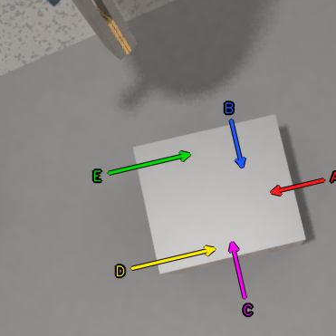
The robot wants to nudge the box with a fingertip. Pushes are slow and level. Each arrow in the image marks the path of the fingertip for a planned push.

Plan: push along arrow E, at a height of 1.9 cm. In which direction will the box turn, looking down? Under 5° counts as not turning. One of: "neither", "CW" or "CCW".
CW
